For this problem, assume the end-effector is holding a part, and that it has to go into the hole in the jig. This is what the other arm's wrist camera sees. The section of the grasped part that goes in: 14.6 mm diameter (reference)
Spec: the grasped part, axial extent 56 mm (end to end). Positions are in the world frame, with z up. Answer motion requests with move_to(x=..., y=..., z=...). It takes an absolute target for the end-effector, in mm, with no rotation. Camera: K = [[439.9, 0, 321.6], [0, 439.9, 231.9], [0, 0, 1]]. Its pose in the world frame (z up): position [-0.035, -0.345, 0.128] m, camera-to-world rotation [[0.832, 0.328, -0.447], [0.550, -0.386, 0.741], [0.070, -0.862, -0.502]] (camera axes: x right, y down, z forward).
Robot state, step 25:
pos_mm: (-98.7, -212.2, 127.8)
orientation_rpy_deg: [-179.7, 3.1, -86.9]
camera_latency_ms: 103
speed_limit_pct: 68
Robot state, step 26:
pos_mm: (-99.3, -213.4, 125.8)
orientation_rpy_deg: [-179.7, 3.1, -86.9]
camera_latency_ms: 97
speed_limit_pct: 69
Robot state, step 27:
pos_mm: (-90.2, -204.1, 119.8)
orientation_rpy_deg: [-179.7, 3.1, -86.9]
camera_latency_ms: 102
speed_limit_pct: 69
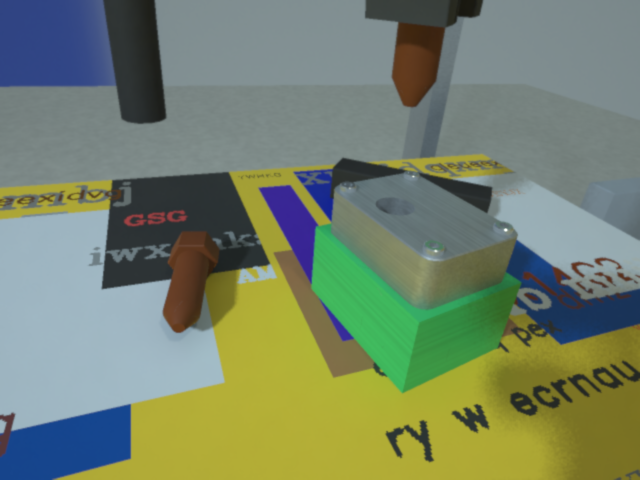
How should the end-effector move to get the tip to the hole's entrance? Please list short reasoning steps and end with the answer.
Now at (-90.2, -204.1, 119.8)
Move by (0.3, 1.6, -38.7)
x: -90.2 + 0.3 = -89.9
y: -204.1 + 1.6 = -202.5
z: 119.8 - 38.7 = 81.1
So: move_to(x=-89.9, y=-202.5, z=81.1)
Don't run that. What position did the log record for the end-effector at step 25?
(-98.7, -212.2, 127.8)
